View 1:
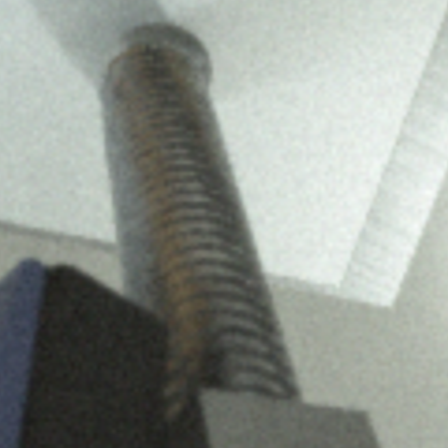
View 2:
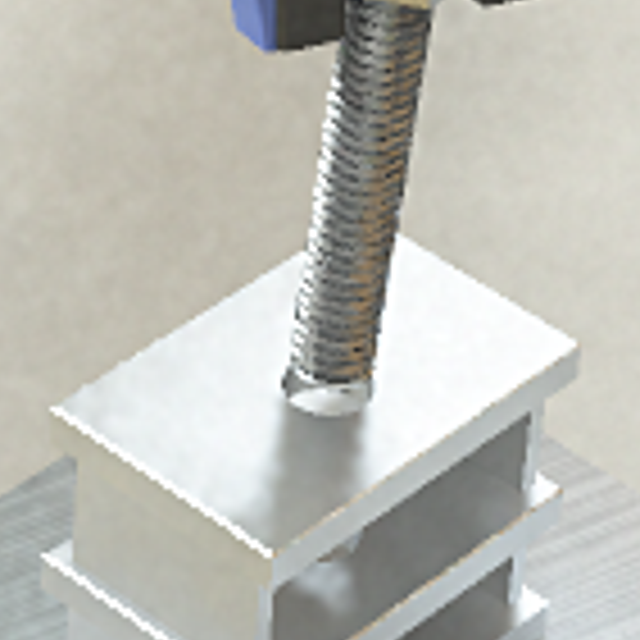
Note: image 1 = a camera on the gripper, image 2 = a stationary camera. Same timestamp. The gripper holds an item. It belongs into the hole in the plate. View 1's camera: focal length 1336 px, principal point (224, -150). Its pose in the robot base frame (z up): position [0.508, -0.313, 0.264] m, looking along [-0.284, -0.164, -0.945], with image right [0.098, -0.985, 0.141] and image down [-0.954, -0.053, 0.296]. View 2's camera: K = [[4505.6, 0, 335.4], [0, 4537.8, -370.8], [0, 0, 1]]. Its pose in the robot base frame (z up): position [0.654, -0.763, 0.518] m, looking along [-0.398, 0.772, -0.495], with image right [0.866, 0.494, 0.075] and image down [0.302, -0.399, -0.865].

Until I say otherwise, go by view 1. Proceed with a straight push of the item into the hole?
Not yet. Swing the item's rear end 3.1 deg further from the camera, pivoting on its tip. Shift the item 0.0008 m to the right. Then slide it straight in.
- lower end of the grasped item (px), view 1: (152, 87)
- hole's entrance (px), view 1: (156, 74)
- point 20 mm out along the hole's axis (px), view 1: (175, 166)
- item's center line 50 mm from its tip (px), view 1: (211, 363)
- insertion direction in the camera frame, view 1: [-0.14, -0.30, 0.94]
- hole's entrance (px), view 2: (328, 384)
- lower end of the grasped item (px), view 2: (331, 363)
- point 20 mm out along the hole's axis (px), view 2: (339, 266)
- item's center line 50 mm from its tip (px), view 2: (379, 66)
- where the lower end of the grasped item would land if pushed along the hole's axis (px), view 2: (329, 381)
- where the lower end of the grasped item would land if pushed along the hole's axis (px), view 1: (149, 75)
